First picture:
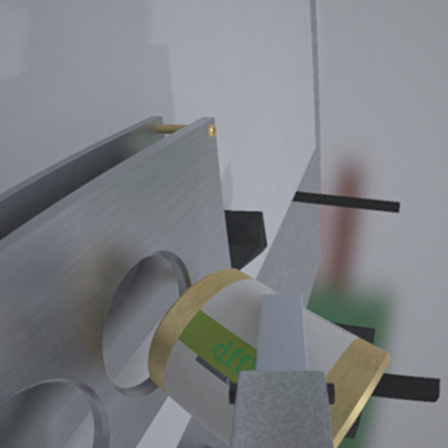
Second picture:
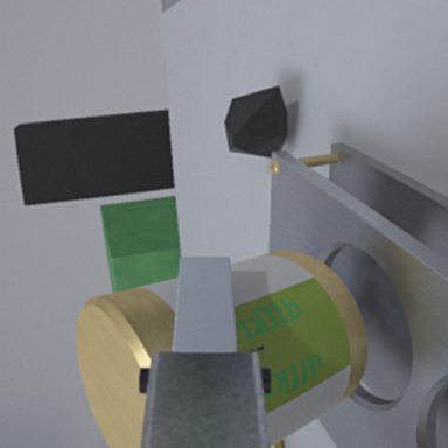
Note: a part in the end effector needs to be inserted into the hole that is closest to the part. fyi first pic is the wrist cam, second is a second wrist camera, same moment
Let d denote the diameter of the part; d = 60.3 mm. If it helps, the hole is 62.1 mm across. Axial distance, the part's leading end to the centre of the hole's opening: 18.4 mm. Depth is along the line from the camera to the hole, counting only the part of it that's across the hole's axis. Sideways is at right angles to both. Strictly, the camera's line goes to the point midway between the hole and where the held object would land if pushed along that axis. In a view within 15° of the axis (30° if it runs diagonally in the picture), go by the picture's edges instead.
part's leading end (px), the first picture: (200, 328)
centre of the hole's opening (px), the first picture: (154, 326)
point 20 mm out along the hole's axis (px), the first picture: (195, 338)
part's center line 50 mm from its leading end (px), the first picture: (300, 397)
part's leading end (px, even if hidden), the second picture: (301, 329)
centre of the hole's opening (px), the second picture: (354, 329)
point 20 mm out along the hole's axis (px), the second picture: (305, 345)
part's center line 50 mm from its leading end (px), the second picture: (181, 379)
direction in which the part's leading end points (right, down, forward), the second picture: [0.81, -0.03, 0.58]
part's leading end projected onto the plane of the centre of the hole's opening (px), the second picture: (345, 315)
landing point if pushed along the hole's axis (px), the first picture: (163, 318)
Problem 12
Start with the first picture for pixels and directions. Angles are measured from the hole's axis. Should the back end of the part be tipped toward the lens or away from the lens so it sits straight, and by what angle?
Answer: Away from the lens, 4°
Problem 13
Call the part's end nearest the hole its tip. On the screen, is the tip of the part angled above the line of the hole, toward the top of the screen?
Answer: Yes
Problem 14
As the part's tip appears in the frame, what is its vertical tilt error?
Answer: Tip tilted up
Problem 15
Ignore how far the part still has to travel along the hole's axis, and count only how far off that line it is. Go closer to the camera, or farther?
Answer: Closer.
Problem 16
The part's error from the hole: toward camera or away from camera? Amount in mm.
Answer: Away from camera, 5.2 mm.
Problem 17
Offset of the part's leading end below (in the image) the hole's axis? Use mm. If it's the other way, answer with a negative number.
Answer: -4.6
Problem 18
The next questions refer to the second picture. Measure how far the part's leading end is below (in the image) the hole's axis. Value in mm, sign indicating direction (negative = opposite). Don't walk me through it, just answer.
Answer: -6.0
